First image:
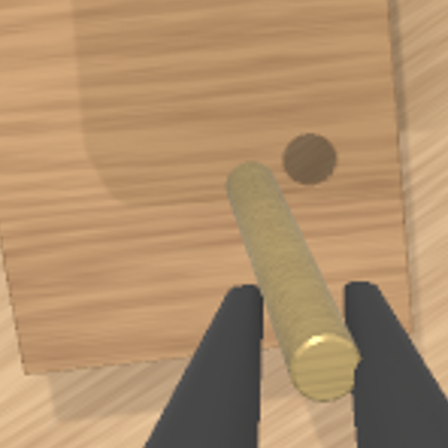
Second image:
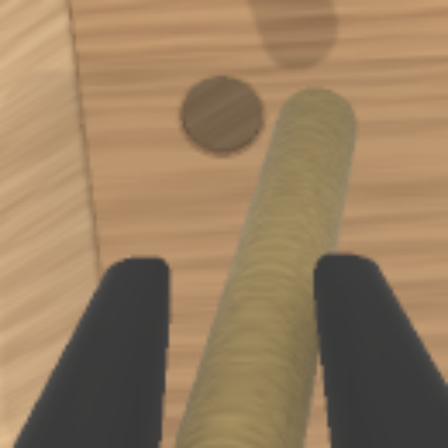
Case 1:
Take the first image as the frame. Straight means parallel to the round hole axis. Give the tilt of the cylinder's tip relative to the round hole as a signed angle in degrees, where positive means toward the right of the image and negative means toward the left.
-5.7°
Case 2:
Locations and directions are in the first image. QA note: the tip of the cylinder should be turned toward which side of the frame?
Right
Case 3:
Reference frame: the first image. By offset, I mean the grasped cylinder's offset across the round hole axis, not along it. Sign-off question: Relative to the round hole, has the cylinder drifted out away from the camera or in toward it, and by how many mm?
Out away from the camera, 0.7 mm
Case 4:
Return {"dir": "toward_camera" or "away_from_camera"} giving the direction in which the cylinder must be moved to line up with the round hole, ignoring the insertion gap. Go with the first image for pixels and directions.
{"dir": "toward_camera"}
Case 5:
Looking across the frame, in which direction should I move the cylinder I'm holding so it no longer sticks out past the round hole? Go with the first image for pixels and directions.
To the right.
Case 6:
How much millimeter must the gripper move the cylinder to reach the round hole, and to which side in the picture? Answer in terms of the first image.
9.0 mm to the right
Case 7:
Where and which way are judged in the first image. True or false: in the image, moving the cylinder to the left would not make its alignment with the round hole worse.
False
